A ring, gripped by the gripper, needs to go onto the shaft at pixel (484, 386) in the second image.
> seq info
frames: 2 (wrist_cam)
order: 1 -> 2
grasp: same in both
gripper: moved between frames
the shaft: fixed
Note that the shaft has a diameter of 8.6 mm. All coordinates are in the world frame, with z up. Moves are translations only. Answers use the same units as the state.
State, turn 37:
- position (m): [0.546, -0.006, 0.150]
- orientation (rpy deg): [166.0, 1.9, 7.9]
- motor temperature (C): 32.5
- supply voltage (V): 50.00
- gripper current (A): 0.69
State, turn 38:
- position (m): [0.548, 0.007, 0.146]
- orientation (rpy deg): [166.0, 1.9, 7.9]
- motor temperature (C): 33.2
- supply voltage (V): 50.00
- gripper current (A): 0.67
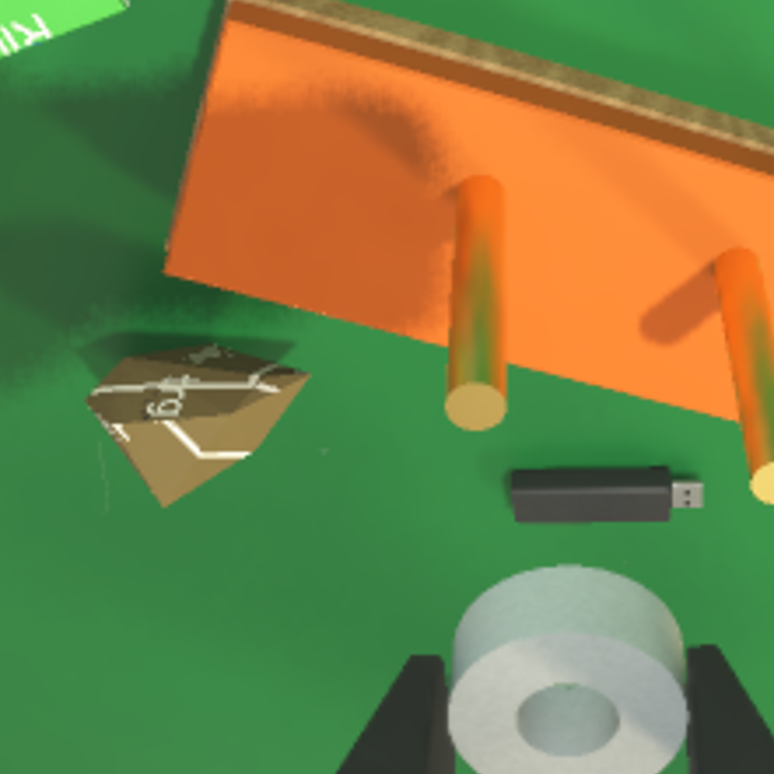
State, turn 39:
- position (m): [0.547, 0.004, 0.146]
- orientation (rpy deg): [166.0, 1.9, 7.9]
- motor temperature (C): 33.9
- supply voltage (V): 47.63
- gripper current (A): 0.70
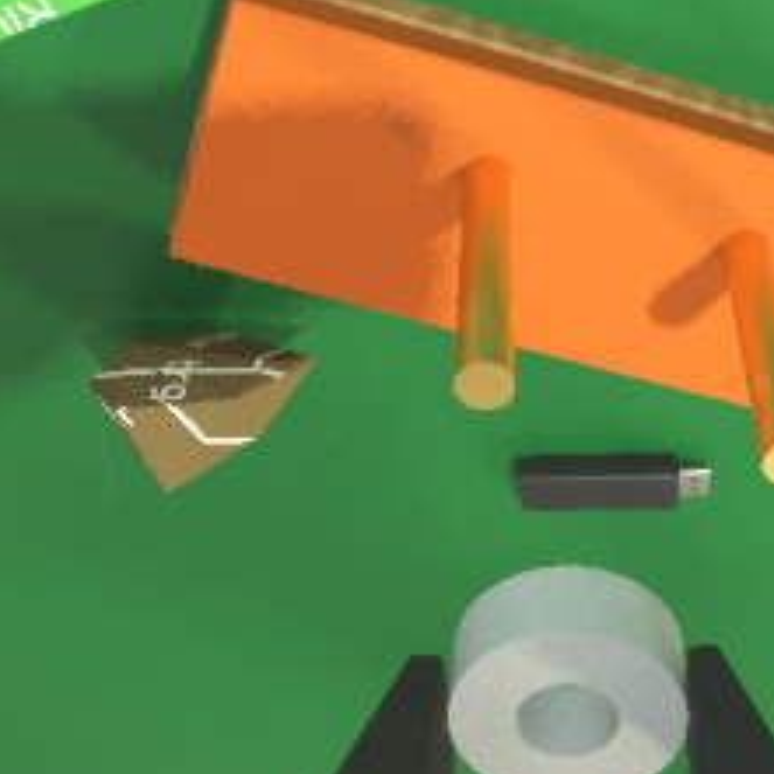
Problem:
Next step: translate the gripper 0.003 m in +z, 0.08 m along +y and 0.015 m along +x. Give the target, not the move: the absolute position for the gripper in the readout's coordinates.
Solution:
[0.562, 0.084, 0.149]

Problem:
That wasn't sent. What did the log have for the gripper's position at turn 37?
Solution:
[0.546, -0.006, 0.150]

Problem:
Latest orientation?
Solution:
[166.0, 1.9, 7.9]
